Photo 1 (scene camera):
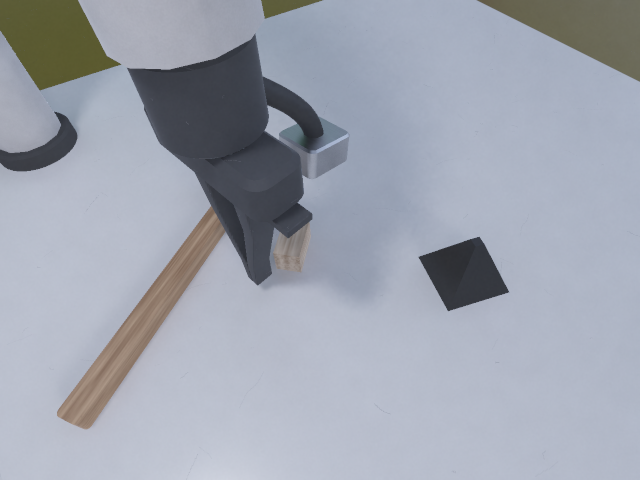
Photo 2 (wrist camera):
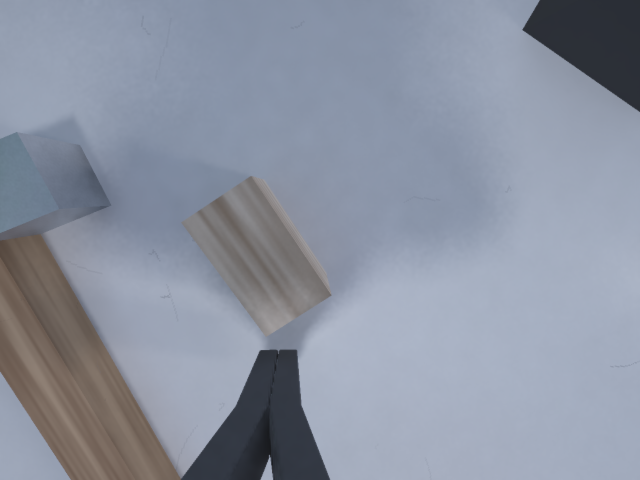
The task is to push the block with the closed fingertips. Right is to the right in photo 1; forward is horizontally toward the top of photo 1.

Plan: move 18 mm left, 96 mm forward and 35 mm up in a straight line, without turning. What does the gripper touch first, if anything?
Nothing
